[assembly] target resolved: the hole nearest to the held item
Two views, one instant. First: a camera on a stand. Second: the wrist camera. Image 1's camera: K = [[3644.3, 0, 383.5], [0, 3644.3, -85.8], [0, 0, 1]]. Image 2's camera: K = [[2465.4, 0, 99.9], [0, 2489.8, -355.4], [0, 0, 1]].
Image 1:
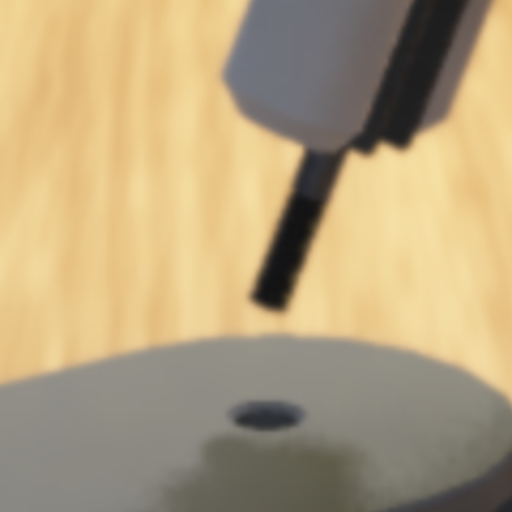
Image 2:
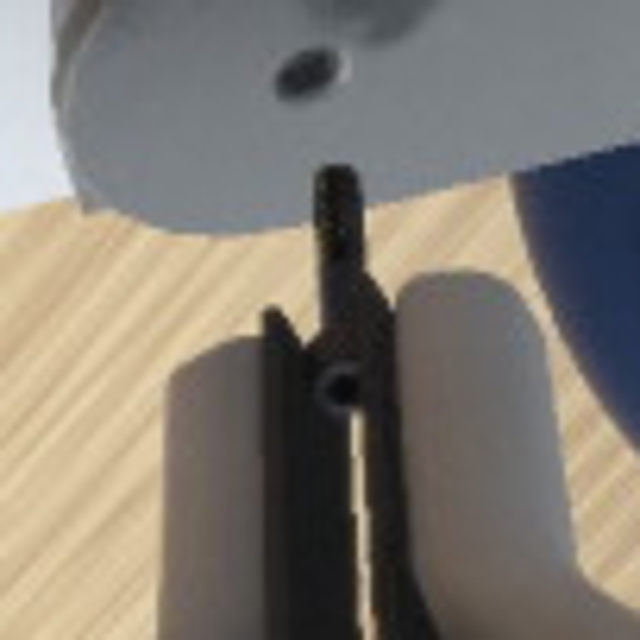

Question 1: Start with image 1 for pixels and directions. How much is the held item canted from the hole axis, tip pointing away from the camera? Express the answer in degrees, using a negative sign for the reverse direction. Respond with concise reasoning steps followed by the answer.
If it were straight, the held item would be seen about 70° from end-on
It's seen about 75° from end-on
Its back end leans 75 - 70 = 5° away from the camera, so its tip points toward the camera
Answer: -5
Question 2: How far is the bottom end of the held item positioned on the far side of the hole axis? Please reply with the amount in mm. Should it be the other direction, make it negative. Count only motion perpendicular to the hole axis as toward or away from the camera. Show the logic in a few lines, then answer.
Image 1: tip at (267, 305), hole at (266, 415)
Image 2: tip at (337, 180), hole at (313, 76)
Let g be the gap along the axis, d the offset away from image 1's camera, and s the offset to the right in image 1
s ≈ 0.0 mm
In image 1 it looks 7.1 mm out along the axis: 0.93 g + 0.37 d = 7.1
In image 2 it looks -1.3 mm across the axis (right is positive): -0.81 d - 0.58 s = -1.3
Solving: g = 7.0 mm, d = 1.6 mm
Answer: 1.6
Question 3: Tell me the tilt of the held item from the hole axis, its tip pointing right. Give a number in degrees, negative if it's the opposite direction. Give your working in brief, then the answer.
Tip at (267, 305)
10 mm back along its center line: (321, 165)
If it were straight, that would be at (267, 158)
The difference has a component of 53.2 px right
At about 15.46 px/mm, that's 53.2 / 15.46 = 3.4 mm
Its back end leans asin(3.4 / 10) = 20° that way, so its tip points left
Answer: -20
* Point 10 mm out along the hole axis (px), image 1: (267, 270)
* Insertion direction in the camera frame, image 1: [-0.01, 0.97, 0.24]
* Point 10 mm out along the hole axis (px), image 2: (371, 201)
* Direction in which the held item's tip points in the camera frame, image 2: [0.04, -0.52, 0.86]
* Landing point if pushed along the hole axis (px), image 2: (297, 93)
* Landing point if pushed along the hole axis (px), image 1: (266, 406)
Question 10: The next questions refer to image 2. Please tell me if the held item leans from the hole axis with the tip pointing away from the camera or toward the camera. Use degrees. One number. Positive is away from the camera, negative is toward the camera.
14
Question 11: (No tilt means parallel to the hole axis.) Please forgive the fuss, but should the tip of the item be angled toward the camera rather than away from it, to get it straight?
Yes
